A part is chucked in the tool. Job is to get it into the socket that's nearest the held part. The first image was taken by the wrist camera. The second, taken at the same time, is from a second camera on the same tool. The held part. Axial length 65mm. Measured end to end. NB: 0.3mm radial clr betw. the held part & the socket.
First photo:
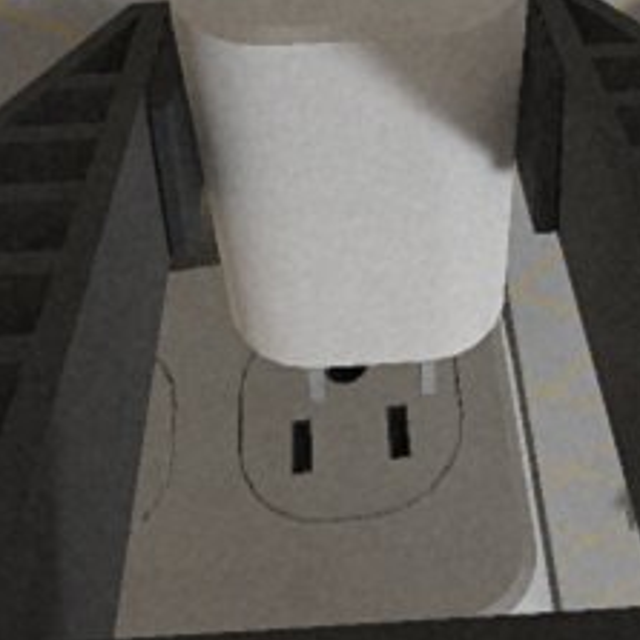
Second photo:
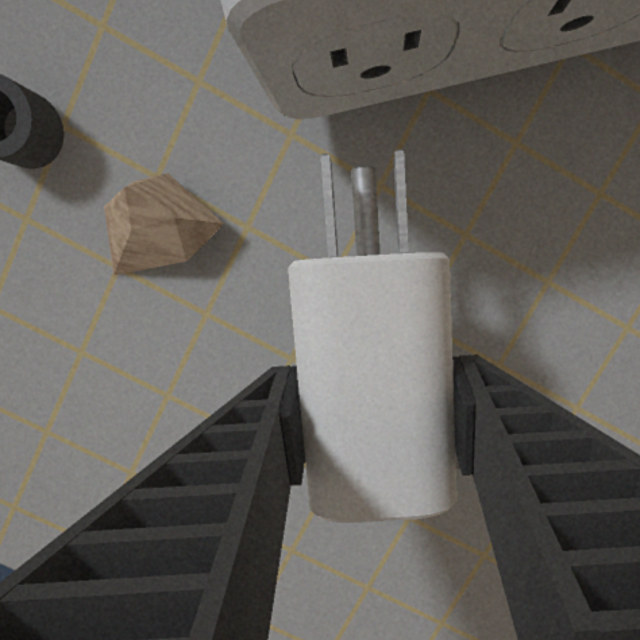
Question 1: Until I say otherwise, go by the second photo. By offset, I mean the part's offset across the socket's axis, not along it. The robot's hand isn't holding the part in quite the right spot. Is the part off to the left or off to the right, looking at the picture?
It's off to the left.

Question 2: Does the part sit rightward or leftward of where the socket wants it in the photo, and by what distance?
Leftward, 6 mm
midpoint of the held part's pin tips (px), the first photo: (369, 338)
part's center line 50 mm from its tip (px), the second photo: (378, 423)
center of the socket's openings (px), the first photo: (347, 403)
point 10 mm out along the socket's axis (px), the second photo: (387, 119)
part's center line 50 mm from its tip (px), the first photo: (351, 41)

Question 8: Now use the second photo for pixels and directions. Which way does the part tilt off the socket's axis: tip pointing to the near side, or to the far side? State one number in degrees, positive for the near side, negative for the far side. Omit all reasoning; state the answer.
-0.6
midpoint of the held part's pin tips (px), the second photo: (362, 160)

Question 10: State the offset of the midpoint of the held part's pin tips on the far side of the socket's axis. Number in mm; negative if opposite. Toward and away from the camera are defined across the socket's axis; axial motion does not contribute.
-1
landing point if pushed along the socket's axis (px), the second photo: (342, 66)
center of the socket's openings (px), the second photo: (375, 60)
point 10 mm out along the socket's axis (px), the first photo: (331, 364)

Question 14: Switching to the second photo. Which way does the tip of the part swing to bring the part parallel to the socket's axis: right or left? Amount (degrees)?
left, 9.2°

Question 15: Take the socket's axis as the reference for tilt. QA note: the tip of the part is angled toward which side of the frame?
Right
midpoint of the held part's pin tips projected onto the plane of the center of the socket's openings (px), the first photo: (393, 404)

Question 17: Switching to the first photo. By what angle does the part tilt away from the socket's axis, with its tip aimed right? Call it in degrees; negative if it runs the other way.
-8.9

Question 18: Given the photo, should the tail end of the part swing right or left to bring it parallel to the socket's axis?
left

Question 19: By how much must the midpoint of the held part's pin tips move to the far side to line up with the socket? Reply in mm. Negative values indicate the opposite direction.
3
